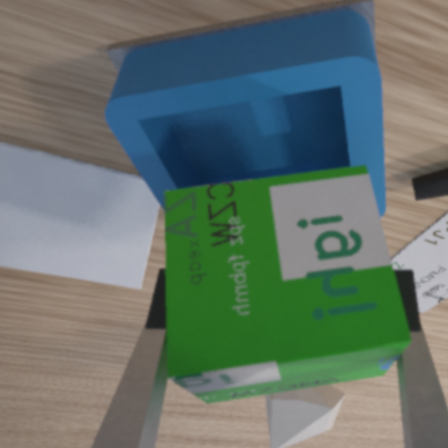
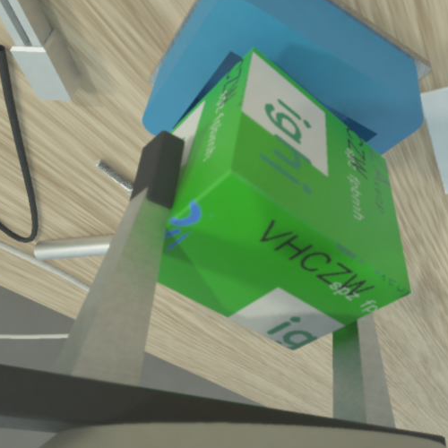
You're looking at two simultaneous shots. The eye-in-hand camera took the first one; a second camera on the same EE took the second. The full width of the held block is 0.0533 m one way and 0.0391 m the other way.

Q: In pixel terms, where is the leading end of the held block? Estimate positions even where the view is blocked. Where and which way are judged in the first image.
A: (271,214)
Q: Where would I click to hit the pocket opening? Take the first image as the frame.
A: (256,161)
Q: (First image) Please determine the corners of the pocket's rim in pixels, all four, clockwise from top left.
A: (137,120), (340,85), (354,195), (193,217)
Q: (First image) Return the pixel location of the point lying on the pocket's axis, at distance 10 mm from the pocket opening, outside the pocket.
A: (255,185)
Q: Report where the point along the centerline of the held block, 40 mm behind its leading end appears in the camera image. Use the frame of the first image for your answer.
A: (290,344)
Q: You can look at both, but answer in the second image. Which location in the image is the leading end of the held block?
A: (278,145)
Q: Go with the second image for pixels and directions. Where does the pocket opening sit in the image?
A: (273,131)
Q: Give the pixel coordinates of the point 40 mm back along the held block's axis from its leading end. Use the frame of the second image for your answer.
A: (270,249)
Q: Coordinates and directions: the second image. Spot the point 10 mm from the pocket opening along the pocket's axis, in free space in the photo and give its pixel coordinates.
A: (270,154)
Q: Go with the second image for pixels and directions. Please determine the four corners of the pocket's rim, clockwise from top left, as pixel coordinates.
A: (230,50), (377,133), (304,188), (172,128)
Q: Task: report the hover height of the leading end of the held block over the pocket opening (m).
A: 0.014 m
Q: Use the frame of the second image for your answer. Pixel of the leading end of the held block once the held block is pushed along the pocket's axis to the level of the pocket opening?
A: (282,112)
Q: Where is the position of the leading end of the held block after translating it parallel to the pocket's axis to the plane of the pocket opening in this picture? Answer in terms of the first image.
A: (272,181)
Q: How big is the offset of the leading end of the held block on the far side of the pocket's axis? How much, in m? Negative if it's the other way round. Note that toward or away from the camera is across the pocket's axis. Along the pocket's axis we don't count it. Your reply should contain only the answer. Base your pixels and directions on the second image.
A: -0.009
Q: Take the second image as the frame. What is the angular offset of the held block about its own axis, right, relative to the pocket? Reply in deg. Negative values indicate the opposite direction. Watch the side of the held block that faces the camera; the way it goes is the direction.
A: 8
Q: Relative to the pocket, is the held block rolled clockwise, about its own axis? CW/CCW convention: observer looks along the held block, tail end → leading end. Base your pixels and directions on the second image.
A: Yes
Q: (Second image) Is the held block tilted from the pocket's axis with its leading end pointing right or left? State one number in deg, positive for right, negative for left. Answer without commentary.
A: -1
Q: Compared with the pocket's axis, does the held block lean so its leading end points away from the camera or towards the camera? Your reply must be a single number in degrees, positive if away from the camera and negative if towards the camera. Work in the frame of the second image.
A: 12
